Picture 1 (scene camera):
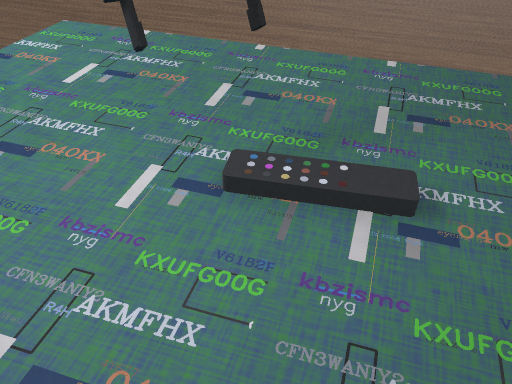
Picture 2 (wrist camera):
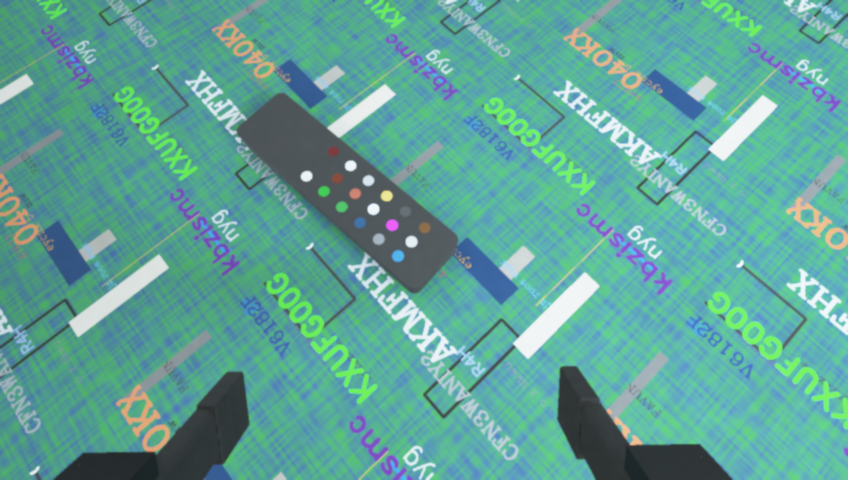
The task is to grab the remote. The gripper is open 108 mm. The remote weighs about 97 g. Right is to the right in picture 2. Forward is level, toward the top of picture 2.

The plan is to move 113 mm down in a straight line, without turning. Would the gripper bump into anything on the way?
Yes.
